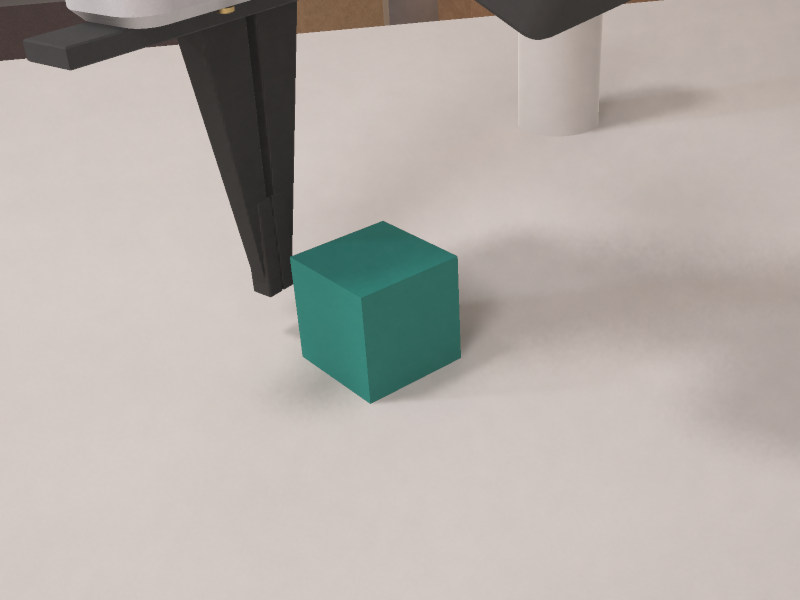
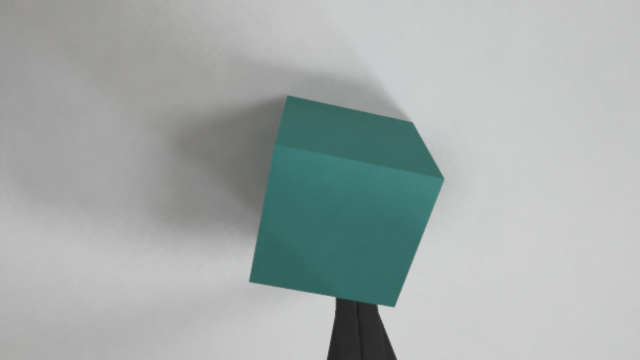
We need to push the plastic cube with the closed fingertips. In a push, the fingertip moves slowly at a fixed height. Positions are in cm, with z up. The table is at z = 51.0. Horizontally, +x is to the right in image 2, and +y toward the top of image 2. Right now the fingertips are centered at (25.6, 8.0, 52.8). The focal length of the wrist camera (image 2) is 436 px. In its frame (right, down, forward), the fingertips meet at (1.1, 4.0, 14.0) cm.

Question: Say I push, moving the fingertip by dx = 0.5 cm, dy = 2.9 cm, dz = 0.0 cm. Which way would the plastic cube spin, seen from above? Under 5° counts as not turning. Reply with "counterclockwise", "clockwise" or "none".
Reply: counterclockwise

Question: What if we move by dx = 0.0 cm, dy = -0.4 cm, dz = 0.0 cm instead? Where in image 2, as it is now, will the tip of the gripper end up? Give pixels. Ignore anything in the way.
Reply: (355, 314)
